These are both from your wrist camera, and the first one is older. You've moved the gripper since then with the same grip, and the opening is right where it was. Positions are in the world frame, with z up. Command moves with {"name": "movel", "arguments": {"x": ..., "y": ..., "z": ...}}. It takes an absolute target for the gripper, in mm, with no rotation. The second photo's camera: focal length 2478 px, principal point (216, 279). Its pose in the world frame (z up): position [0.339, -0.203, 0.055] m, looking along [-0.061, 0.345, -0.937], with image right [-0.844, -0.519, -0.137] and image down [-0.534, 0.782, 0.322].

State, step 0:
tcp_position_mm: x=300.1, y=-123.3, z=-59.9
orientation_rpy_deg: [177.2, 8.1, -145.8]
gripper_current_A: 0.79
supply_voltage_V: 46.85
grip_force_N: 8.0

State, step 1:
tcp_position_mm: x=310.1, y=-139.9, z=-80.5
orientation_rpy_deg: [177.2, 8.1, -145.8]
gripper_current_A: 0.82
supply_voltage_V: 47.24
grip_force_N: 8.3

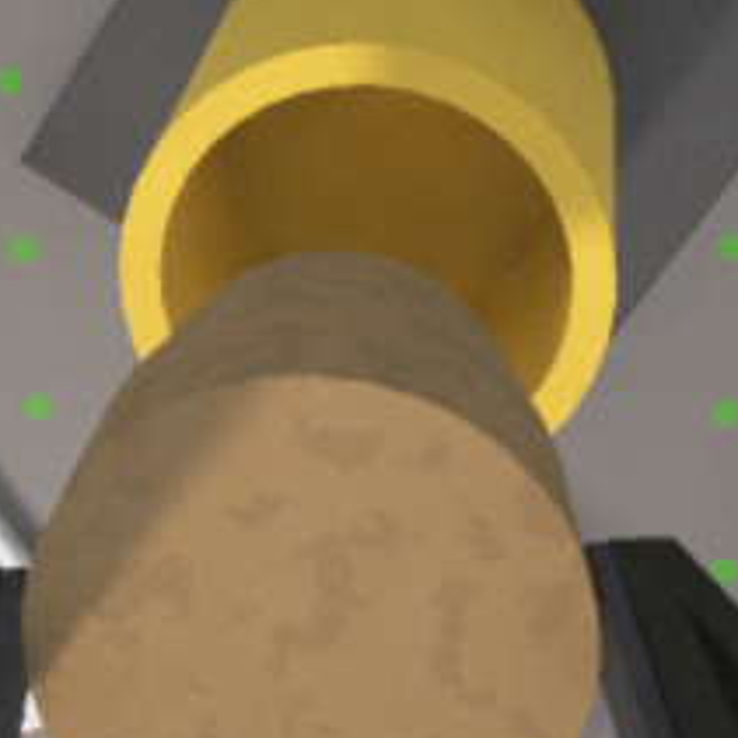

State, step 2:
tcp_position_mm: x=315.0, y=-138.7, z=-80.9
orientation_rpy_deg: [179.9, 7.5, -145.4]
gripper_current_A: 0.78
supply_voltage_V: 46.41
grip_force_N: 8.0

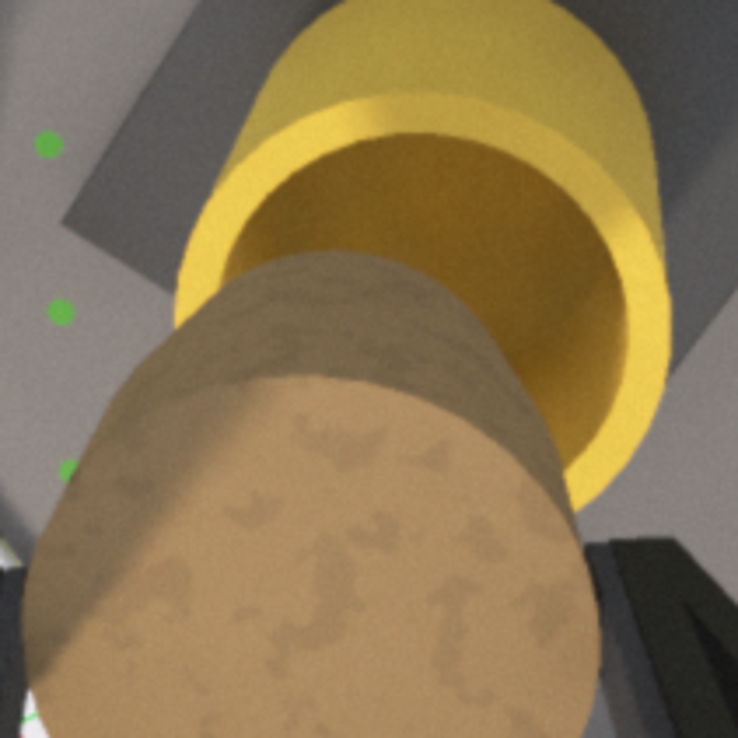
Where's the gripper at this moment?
x=315.0, y=-138.7, z=-80.9
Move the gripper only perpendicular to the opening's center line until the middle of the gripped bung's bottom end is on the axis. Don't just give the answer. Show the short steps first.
Now at x=315.0, y=-138.7, z=-80.9
Move by x=-4.0, y=-3.0, z=0.0
x: 315.0 - 4.0 = 311.0
y: -138.7 - 3.0 = -141.7
z: -80.9 + 0.0 = -80.9
Final answer: {"name": "movel", "arguments": {"x": 311.0, "y": -141.7, "z": -80.9}}
